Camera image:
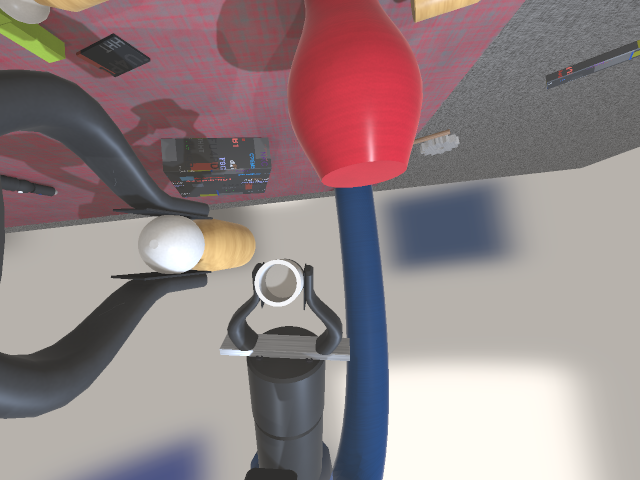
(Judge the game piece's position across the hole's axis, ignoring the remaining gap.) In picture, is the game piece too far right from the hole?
No
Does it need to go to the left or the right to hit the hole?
right
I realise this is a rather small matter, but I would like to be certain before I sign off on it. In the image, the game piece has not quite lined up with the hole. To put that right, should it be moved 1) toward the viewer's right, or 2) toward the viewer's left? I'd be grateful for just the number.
1
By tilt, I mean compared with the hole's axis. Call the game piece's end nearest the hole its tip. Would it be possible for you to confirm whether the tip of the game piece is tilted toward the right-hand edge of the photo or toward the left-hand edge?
It is tilted toward the right-hand edge.
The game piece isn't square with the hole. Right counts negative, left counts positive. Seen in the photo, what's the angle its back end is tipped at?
3.1°
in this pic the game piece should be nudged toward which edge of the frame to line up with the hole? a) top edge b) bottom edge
b
